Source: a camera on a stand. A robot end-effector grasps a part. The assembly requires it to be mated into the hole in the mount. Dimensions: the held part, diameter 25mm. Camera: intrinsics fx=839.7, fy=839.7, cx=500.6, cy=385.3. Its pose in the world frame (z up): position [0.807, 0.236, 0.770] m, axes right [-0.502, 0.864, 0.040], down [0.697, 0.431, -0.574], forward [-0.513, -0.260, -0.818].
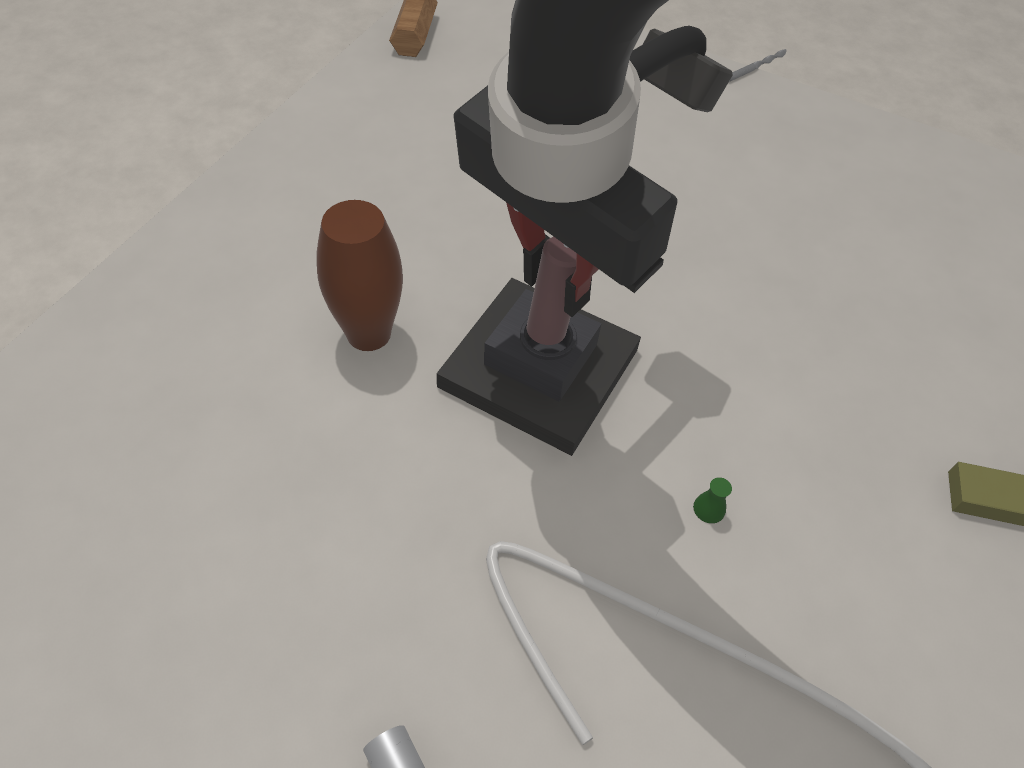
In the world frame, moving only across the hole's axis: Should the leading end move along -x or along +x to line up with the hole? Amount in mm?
-x, 2 mm

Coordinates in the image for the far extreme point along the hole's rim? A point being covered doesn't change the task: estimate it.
(550, 316)

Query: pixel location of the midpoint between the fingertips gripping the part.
(556, 290)

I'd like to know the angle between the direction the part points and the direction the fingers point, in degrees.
12°

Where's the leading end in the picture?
(545, 331)

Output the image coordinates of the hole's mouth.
(548, 334)

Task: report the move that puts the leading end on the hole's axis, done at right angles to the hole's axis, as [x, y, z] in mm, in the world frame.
[-2.0, 1.2, 0.0]

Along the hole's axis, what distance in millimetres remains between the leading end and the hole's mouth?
4 mm

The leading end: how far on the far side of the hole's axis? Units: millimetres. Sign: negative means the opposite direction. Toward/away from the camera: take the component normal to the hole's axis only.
-1

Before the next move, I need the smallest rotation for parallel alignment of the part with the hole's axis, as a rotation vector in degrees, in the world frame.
[3, 3, 0]

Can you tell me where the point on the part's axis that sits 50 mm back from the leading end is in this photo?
(559, 276)

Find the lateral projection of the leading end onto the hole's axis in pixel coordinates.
(549, 330)

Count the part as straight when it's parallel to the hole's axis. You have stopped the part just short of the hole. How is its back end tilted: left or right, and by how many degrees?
Right, 4°

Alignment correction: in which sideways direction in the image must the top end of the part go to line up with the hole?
Left

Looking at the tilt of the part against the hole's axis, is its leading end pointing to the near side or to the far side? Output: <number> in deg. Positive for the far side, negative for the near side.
-1

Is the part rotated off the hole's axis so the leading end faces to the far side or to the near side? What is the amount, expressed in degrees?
near side, 1°

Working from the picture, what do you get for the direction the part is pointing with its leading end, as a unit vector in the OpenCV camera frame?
[-0.11, 0.58, 0.81]

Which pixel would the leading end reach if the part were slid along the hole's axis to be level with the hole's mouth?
(545, 335)

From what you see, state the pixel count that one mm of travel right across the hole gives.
1.6
